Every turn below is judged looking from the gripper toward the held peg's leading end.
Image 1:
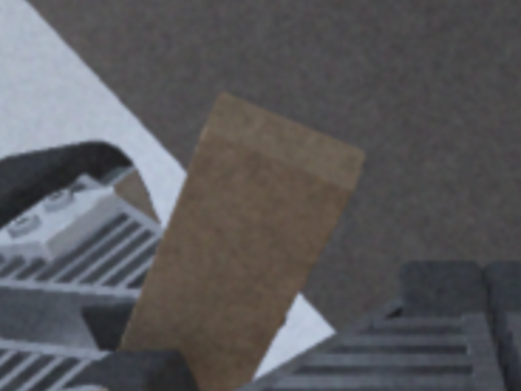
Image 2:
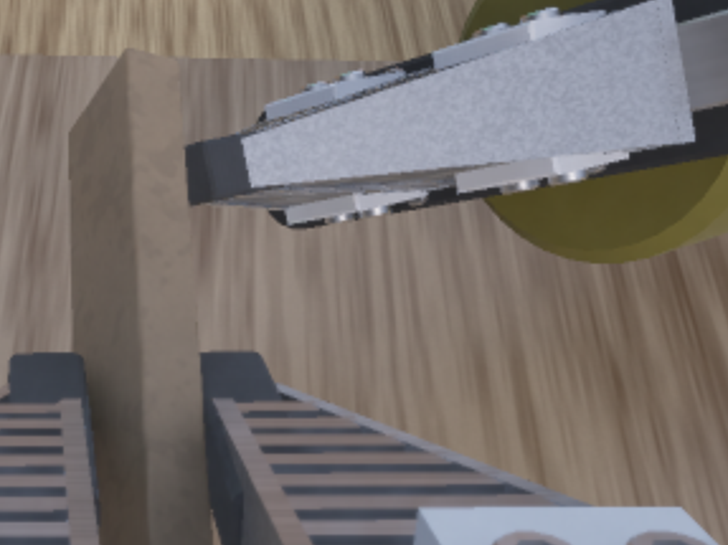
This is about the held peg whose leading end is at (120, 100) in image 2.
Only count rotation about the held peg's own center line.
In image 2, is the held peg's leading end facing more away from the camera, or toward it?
away
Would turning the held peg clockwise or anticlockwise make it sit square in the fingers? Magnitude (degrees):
anticlockwise, 21°
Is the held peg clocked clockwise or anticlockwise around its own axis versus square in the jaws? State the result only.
clockwise
